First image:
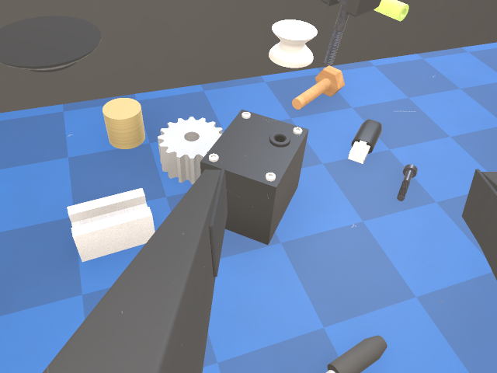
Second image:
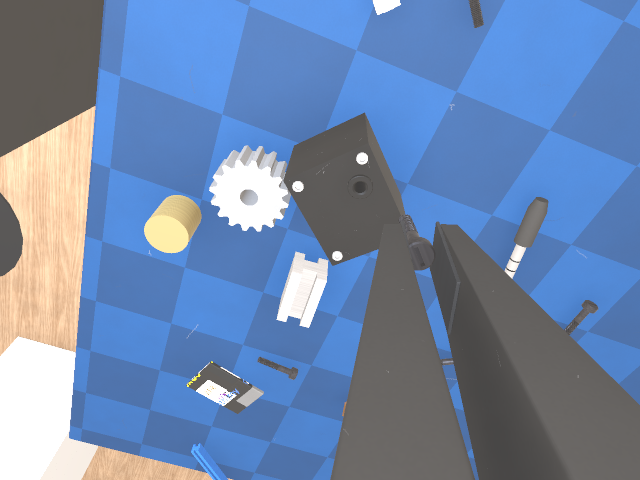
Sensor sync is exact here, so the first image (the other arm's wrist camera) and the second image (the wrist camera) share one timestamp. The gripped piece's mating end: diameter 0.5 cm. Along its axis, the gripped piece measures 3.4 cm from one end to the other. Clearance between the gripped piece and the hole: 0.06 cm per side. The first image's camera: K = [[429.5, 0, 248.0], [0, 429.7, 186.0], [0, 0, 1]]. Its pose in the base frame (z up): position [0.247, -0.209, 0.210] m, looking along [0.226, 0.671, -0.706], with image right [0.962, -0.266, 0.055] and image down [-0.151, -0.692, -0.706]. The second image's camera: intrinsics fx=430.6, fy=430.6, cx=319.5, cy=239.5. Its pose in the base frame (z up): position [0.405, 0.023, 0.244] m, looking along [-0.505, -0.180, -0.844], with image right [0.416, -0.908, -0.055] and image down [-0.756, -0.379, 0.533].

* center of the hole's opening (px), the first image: (280, 138)
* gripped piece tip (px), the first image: (327, 63)
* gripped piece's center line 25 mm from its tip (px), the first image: (344, 13)
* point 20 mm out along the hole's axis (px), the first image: (283, 109)
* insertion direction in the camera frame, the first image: [-0.05, 0.71, 0.71]
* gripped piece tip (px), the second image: (405, 220)
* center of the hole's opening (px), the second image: (360, 187)
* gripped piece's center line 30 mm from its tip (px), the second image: (417, 251)
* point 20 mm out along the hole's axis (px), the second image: (361, 207)
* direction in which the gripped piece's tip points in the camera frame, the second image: [0.06, -0.36, 0.93]
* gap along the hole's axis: 51.5 mm
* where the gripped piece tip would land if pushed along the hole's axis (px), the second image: (392, 166)
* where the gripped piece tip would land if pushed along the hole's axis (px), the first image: (311, 143)

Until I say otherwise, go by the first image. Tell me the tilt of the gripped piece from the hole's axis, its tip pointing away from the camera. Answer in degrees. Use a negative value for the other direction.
-8.5

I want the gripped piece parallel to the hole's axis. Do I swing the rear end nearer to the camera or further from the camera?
nearer

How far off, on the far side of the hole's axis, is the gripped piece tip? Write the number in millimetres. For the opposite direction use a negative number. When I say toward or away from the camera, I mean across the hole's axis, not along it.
-0.4

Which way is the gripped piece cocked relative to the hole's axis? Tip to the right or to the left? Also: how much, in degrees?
left, 6.8°
